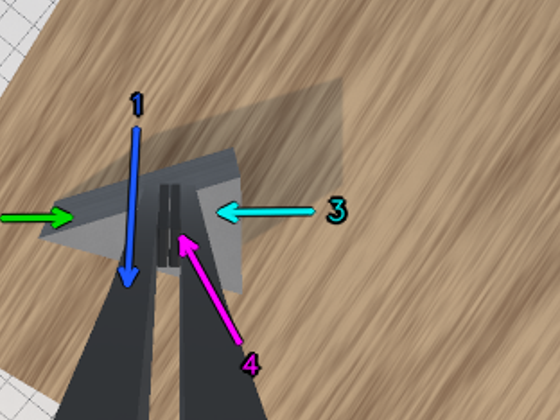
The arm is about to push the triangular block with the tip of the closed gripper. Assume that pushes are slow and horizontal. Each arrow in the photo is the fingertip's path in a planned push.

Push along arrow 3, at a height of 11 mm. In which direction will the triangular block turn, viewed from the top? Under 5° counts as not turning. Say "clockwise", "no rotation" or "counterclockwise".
no rotation
